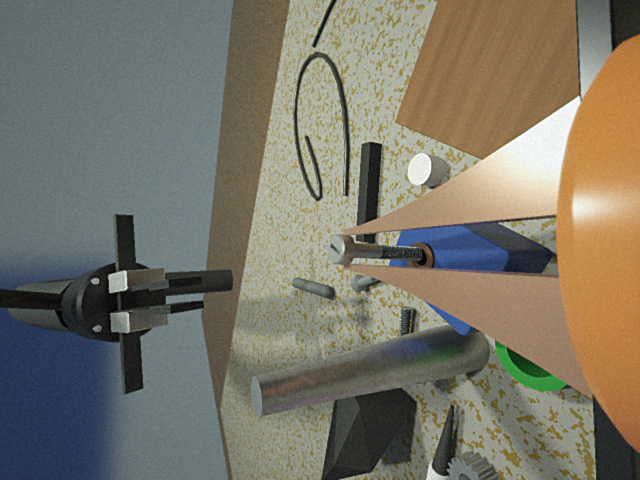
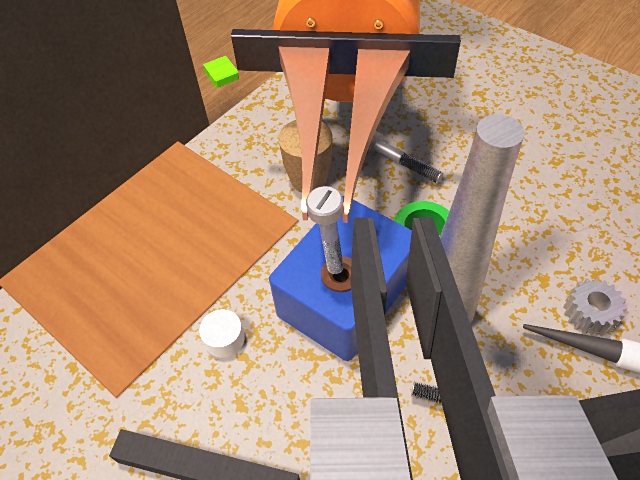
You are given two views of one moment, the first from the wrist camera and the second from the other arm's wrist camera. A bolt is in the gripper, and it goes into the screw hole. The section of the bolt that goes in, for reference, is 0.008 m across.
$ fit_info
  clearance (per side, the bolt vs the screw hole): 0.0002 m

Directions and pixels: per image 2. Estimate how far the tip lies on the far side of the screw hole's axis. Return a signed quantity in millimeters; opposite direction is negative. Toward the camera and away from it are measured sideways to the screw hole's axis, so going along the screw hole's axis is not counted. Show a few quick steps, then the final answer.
Image 2: tip at [335, 267], screw hole at [340, 272]
Image 1: tip at [417, 254], screw hole at [419, 258]
Let g be the gap along the axis, d the offset away from image 2's camera, and s the offset to the right in image 2
s ≈ -2.5 mm
In image 2 it looks 2.6 mm out along the axis: 0.52 g + 0.85 d + 0.01 s = 2.6
In image 1 it looks 0.7 mm out along the axis: 0.7 g - 0.72 d - 0.04 s = 0.7
Solving: g = 2.5 mm, d = 1.6 mm
So: 1.6
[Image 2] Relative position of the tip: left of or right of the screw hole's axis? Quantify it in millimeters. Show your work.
Tip at [335, 267], screw hole at [340, 272]
Gap along the axis ≈ 2.5 mm
Pushed straight in, it lands at [335, 270]
Its miss has a component of 5.2 px left
Scale that way ≈ 2.06 px/mm
Offset = 5.2 / 2.06 = 2.5 mm
So: 2.5 mm left
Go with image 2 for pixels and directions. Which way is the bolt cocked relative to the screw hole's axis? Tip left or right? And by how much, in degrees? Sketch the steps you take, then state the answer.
Tip at [335, 267]
50 mm back along its center line: [325, 205]
If it were straight, that would be at [333, 203]
The difference has a component of 8.6 px left
At about 2.43 px/mm, that's 8.6 / 2.43 = 3.5 mm
Its tail end leans asin(3.5 / 50) = 4° that way, so its tip points right
So: 4° right
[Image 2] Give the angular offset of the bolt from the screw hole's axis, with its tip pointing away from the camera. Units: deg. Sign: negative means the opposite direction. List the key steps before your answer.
If it were straight, the bolt would be seen about 32° from end-on
It's seen about 31° from end-on
Its tail end leans 32 - 31 = 1° closer to the camera, so its tip points farther from the camera
So: 1
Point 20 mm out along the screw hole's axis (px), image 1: [392, 259]
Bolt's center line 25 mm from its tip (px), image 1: [382, 252]
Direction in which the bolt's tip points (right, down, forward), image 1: [0.89, 0.07, 0.45]
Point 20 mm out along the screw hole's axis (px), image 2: [340, 249]
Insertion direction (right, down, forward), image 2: [0.04, 0.57, 0.82]
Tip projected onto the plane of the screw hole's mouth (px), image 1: [420, 254]
